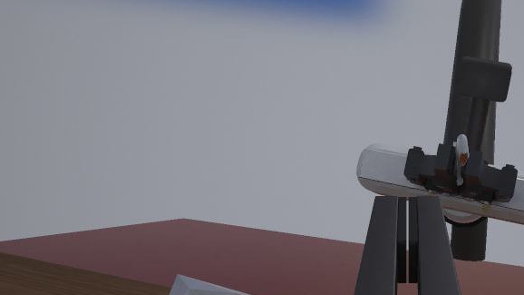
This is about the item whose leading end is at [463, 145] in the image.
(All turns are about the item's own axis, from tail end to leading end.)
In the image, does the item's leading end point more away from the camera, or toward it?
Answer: toward
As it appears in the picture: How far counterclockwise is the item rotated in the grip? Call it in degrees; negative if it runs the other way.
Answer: +18.8
